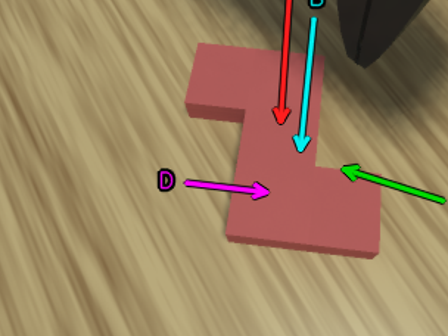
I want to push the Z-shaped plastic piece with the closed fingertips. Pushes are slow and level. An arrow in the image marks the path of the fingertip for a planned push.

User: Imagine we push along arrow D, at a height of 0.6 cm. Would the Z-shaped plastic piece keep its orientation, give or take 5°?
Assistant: No
